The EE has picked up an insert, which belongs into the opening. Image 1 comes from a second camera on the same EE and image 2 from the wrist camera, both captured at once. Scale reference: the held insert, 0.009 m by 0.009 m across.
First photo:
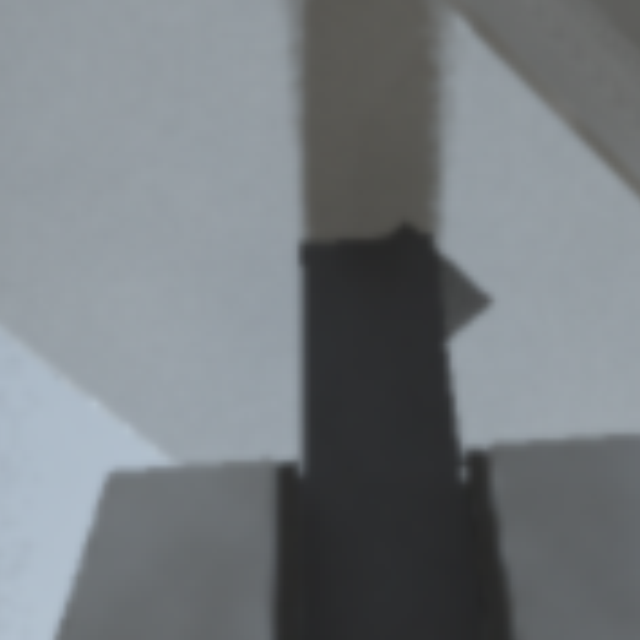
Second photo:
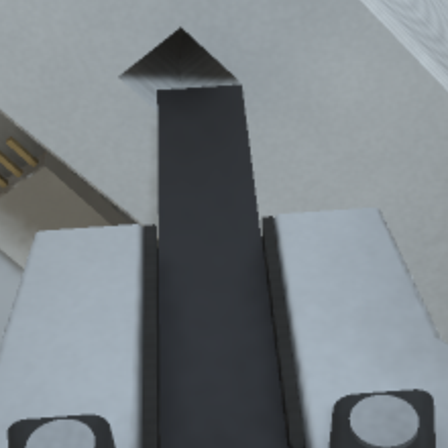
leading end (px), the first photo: (370, 294)
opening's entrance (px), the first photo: (401, 303)
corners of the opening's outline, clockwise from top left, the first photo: (307, 304), (406, 219), (495, 302), (397, 382)
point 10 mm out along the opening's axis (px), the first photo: (416, 378)
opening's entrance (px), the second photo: (179, 79)
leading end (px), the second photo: (202, 122)
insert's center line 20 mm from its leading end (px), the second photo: (209, 237)
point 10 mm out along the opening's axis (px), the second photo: (176, 132)
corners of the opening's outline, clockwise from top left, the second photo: (117, 77), (180, 26), (240, 81), (177, 129)
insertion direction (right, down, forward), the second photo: [-0.02, -0.57, 0.82]
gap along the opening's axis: 3.9 mm
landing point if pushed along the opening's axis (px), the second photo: (202, 102)
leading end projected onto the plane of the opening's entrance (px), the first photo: (366, 266)
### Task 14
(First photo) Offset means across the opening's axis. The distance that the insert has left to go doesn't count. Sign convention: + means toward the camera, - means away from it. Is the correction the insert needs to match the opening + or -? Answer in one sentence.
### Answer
The correction is -.
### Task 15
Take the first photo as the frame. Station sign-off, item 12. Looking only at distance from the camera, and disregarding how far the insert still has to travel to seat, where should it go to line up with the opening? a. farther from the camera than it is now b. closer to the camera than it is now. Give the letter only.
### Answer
a
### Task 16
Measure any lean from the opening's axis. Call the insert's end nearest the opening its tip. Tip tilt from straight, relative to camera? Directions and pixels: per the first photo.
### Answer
2° toward the camera.
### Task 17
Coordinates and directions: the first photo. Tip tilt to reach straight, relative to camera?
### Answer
2° away from the camera.
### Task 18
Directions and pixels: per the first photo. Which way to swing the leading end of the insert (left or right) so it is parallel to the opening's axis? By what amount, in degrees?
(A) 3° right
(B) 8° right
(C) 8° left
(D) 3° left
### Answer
D
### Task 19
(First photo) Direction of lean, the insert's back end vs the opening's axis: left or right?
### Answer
left
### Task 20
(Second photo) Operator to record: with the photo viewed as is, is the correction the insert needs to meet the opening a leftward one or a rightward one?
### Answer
Leftward
